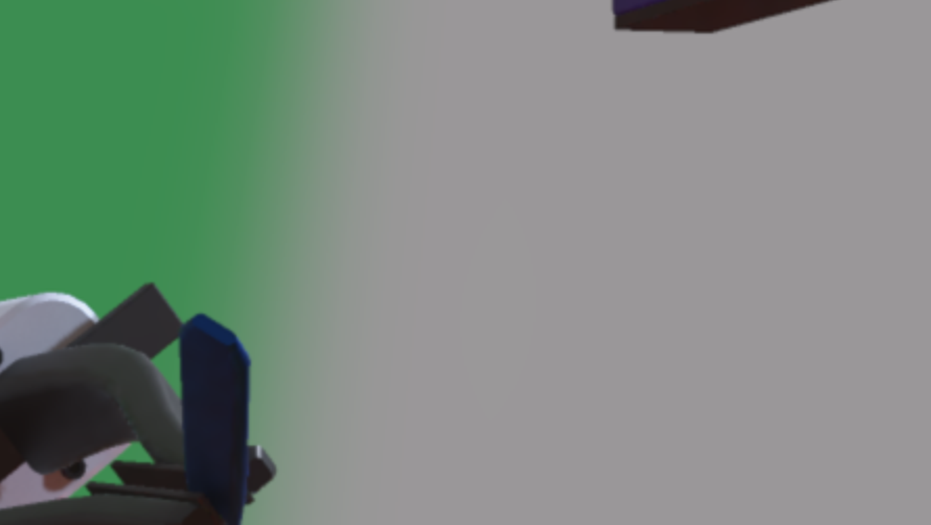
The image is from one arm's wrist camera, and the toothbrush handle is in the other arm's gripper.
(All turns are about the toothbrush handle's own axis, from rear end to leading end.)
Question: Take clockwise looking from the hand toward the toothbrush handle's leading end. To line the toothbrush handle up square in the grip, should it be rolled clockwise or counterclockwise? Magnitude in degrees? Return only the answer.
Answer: 11.9° counterclockwise
